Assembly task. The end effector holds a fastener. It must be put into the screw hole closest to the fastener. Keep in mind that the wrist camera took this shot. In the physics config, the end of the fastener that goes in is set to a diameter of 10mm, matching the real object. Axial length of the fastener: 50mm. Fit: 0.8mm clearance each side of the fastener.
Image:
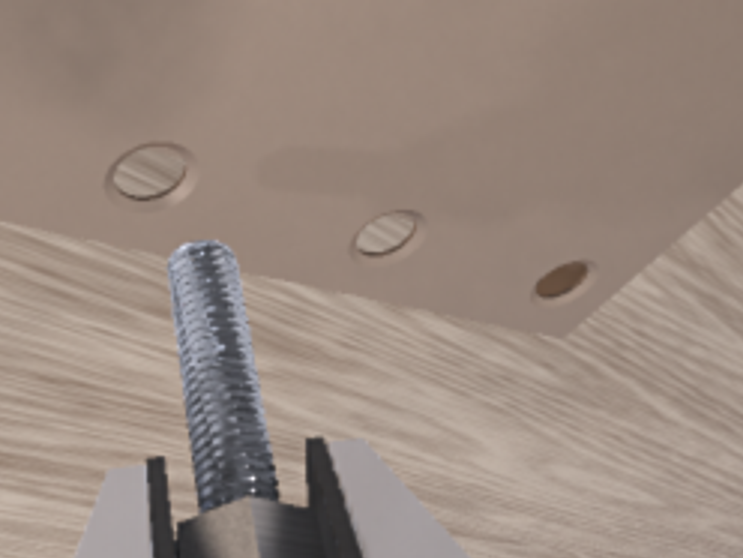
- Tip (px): (201, 261)
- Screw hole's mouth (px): (152, 178)
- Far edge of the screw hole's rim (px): (160, 202)
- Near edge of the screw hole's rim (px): (143, 153)
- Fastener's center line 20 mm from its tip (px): (219, 379)
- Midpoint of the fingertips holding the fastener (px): (238, 495)
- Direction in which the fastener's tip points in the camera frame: [-0.12, -0.73, 0.67]
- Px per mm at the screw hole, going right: 6.4
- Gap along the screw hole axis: 21 mm
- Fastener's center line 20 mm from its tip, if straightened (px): (240, 377)
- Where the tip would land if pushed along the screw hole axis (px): (168, 161)

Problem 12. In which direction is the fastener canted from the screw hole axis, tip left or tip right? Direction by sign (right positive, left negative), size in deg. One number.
+7

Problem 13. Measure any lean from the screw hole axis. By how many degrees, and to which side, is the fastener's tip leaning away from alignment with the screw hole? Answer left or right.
7 degrees, right

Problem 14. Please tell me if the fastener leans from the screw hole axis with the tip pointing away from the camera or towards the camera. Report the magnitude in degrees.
2 deg away

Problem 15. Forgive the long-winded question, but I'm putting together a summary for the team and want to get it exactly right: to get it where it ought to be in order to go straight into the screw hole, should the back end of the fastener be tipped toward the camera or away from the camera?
Away

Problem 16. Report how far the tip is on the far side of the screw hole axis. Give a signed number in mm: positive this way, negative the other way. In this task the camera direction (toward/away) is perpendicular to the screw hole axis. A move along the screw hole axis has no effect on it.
-2
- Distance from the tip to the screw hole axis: 4 mm
